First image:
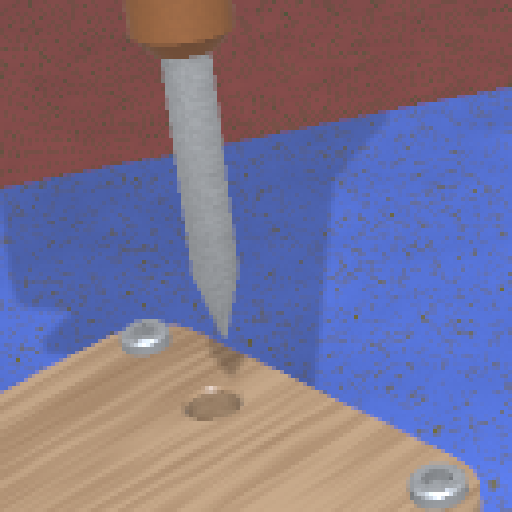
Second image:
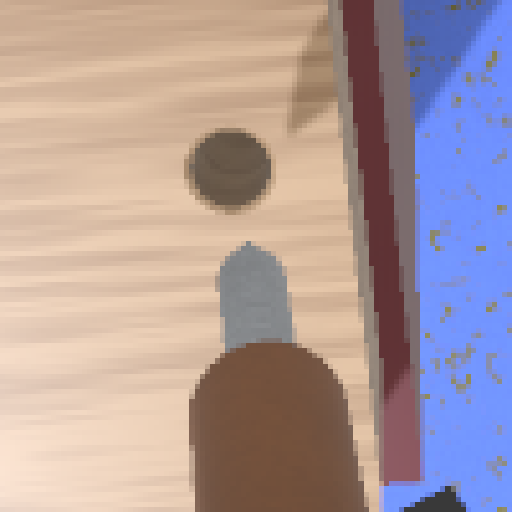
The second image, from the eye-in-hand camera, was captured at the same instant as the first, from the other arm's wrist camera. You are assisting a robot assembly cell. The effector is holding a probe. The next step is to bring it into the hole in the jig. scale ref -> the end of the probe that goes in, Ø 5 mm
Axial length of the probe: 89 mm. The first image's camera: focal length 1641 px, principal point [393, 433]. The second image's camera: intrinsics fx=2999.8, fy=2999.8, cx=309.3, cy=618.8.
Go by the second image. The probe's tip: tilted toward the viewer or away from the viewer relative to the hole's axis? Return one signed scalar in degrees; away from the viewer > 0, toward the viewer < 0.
3
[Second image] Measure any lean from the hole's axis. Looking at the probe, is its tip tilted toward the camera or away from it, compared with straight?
away
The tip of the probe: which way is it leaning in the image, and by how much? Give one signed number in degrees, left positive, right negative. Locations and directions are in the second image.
4°
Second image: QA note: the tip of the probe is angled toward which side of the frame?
Left
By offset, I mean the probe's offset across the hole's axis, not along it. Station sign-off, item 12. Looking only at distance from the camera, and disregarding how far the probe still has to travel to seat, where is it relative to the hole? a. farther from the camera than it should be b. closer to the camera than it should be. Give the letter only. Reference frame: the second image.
a
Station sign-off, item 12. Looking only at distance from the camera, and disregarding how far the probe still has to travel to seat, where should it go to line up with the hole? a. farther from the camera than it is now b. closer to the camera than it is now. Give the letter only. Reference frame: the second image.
b
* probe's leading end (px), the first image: [224, 335]
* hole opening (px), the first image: [213, 402]
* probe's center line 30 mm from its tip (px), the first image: [187, 68]
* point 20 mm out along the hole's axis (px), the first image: [181, 246]
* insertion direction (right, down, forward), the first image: [0.11, 0.82, 0.56]
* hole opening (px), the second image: [230, 170]
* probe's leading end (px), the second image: [247, 246]
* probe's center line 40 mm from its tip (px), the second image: [273, 451]
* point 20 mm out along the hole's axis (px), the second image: [218, 268]
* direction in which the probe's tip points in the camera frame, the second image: [-0.06, -0.45, 0.89]
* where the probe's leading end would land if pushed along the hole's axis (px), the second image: [252, 202]
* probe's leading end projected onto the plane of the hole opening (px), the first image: [237, 405]
